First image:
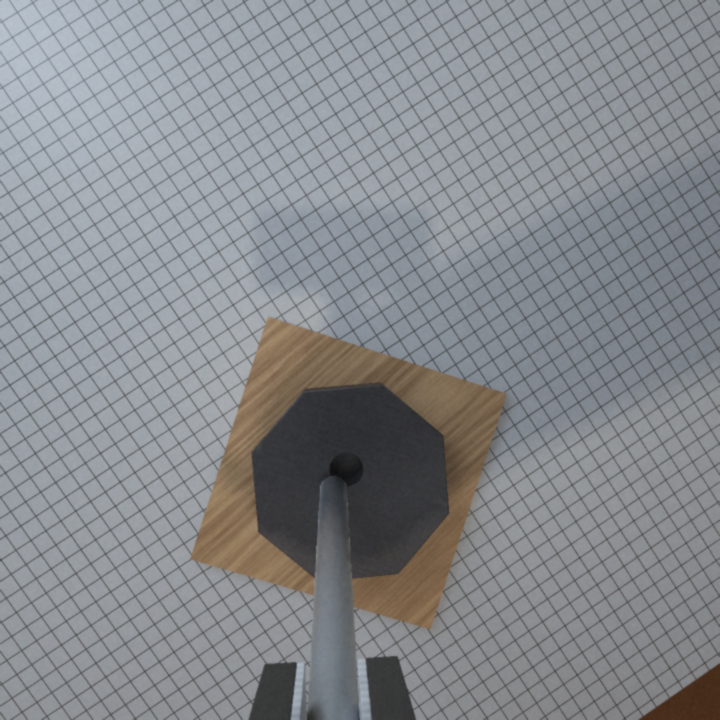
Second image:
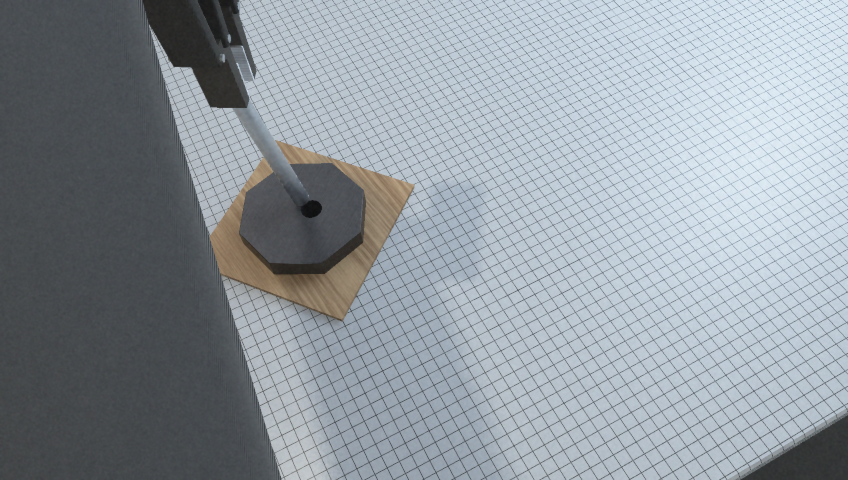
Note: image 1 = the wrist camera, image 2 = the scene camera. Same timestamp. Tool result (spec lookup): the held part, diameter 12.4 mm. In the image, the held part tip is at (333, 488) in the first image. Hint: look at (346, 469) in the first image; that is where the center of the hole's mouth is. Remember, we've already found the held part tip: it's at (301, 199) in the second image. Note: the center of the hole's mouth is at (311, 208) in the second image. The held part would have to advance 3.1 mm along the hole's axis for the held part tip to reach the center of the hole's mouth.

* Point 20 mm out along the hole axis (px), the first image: (347, 480)
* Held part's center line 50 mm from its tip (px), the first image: (333, 549)
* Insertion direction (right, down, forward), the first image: [-0.05, -0.03, 1.00]
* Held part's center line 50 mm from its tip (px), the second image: (275, 157)
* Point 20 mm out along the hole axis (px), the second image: (306, 193)
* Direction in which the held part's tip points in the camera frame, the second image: [0.23, 0.53, 0.81]
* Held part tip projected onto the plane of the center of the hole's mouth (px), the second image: (302, 201)
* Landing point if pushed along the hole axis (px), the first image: (333, 486)
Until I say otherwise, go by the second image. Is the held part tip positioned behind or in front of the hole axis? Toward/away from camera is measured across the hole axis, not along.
Behind
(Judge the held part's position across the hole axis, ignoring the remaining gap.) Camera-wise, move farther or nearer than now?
Nearer
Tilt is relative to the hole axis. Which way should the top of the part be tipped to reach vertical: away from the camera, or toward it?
toward
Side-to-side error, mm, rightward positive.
-4.7 mm
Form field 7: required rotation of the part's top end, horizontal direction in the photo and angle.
Right, 9°
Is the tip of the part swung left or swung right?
It's swung right.
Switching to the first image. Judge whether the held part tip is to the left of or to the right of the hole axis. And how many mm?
Left, 6.1 mm
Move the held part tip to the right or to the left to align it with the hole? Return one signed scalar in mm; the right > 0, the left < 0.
6.1
